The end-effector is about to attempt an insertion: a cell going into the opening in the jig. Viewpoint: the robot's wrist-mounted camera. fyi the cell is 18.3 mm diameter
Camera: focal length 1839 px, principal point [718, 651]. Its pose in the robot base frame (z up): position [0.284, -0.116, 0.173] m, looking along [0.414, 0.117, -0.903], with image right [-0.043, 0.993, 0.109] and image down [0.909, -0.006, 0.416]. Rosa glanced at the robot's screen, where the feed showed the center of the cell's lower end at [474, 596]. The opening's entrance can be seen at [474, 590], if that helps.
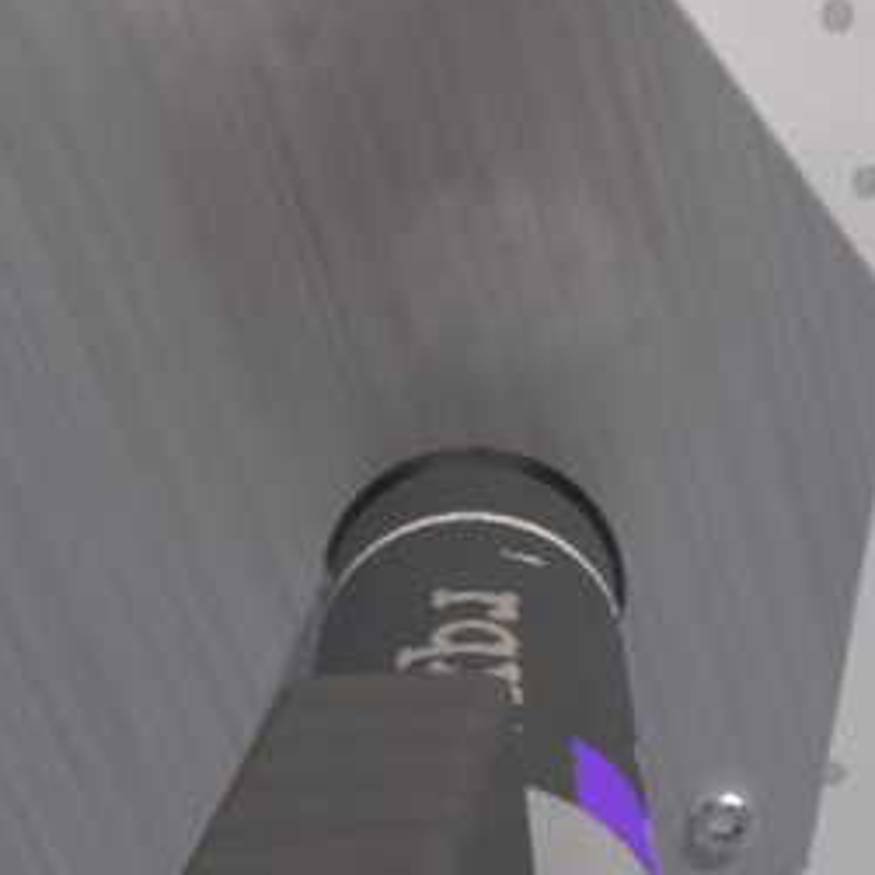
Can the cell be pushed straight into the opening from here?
Yes. It's lined up and straight, so slide it straight in.
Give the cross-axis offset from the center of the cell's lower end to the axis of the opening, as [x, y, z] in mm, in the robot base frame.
[0.3, 0.0, 0.0]
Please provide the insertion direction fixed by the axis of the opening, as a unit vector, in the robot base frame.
[0.00, 0.00, -1.00]
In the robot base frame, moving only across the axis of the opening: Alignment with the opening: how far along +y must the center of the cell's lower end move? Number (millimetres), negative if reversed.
0
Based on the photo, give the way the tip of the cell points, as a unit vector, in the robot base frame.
[0.00, 0.00, -1.00]
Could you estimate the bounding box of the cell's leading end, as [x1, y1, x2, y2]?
[331, 464, 613, 720]
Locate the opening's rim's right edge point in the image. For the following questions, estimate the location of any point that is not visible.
[625, 595]
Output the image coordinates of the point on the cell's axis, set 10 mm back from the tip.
[472, 661]
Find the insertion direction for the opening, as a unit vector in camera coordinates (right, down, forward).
[-0.11, -0.42, 0.90]
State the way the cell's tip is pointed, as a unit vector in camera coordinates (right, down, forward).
[-0.11, -0.42, 0.90]
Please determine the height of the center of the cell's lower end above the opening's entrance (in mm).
2 mm
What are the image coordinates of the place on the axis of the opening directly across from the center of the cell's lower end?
[474, 600]
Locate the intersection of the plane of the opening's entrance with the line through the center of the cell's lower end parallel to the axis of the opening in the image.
[474, 586]
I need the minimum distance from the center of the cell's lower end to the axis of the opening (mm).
0 mm
